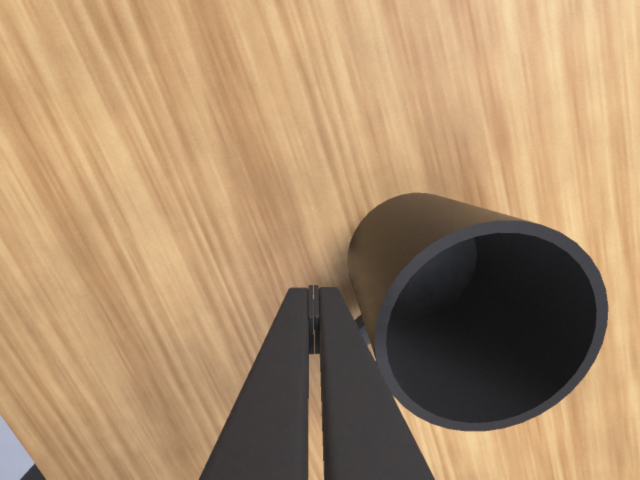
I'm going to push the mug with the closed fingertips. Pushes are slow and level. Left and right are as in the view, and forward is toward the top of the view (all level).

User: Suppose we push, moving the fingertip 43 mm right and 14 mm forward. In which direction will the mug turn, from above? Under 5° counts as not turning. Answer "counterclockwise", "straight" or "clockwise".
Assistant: clockwise

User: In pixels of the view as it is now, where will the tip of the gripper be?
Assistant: (436, 263)

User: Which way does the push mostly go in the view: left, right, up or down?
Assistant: right

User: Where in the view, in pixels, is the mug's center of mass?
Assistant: (425, 291)
